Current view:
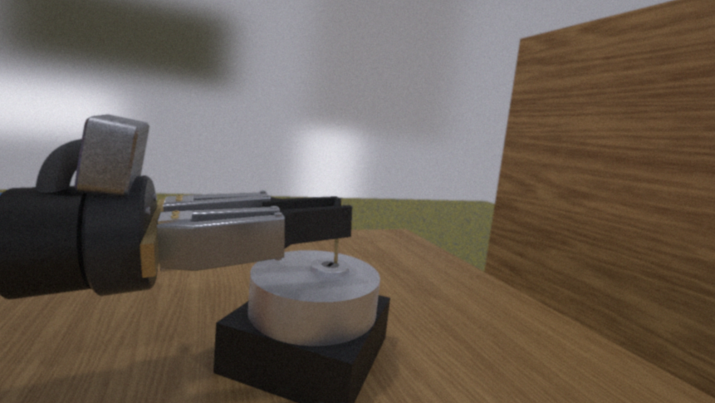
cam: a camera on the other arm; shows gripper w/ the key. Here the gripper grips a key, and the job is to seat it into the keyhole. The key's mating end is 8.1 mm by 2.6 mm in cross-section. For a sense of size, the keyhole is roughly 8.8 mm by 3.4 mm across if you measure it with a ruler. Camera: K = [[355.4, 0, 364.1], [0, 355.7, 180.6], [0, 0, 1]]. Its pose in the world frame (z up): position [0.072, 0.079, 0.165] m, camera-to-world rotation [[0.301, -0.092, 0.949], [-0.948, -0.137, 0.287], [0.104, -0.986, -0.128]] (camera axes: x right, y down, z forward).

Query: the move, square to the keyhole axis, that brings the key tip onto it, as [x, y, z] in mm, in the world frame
[-0.1, 4.3, 0.0]
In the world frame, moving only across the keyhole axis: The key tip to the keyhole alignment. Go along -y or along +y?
+y
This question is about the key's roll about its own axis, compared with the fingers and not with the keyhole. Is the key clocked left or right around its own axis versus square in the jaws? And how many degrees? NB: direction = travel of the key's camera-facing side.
Hard to tell from this view: probably between 34° left and 11° right. I'd look again from closer, or from another side.
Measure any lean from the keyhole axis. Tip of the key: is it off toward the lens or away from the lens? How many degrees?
Away from the lens, 4°
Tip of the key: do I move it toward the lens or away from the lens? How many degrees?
Toward the lens, 4°
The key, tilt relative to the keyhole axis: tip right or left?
Right
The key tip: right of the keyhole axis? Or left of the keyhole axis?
Right
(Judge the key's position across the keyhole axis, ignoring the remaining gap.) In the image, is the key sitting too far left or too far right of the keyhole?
Right
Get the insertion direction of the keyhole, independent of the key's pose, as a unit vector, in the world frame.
[0.00, 0.00, -1.00]
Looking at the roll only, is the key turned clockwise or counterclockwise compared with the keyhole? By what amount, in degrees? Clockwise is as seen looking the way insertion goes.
Hard to tell from this view: somewhere between 1° clockwise and 44° counterclockwise. I'd look again from closer, or from another side.
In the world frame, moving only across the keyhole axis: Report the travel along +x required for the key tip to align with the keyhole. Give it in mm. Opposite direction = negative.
-0.1
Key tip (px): (335, 262)
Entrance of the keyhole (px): (330, 264)
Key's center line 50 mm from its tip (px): (337, 200)
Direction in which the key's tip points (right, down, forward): [-0.05, 0.98, 0.19]
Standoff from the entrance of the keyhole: 2.2 mm
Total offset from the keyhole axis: 4.3 mm
